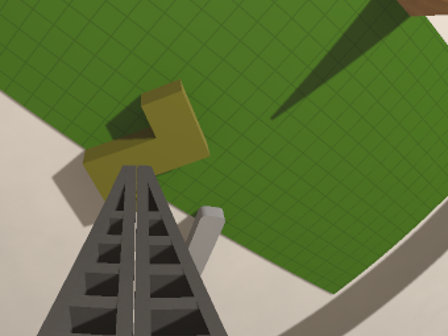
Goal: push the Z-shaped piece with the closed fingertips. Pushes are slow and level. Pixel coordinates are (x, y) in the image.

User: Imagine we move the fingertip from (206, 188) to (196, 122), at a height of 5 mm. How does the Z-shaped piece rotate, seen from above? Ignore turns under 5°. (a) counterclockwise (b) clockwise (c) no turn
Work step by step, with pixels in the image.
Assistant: In the image, it goes mostly up.
The center of mass is at (145, 153).
The push's line passes right of the center of mass.
Pushing up, right of the center of mass, turns it counterclockwise.
Answer: a
